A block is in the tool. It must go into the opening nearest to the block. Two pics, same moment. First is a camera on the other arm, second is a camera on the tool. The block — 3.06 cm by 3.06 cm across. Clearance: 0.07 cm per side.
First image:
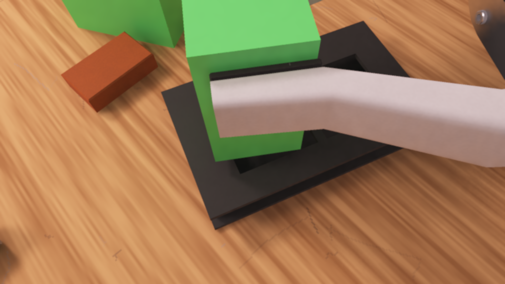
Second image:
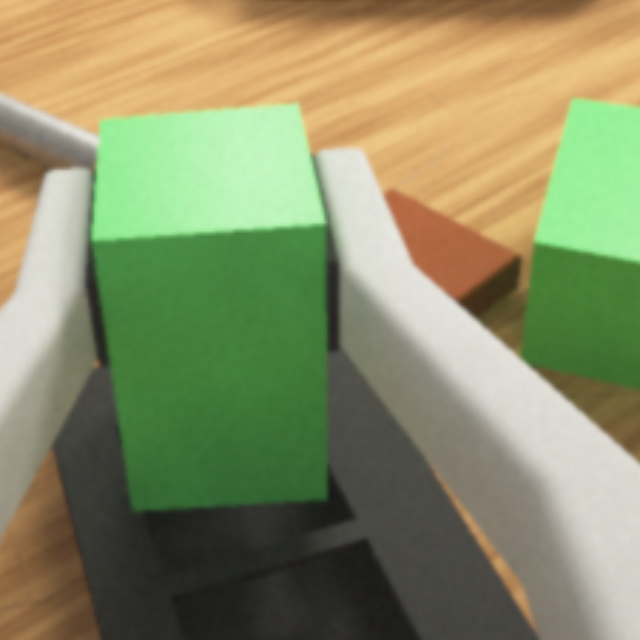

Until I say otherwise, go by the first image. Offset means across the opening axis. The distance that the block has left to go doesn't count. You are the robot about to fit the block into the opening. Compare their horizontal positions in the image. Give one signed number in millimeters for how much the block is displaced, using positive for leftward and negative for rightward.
+3.9 mm
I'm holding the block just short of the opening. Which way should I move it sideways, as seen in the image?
Right.
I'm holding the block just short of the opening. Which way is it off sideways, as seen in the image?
Left.
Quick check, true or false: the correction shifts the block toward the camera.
False
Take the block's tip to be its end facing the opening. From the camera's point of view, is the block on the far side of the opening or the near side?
The near side
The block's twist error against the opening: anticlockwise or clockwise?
The twist error is clockwise.
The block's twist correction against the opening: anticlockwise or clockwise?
The twist correction is anticlockwise.
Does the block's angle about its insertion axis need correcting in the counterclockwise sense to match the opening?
Yes.
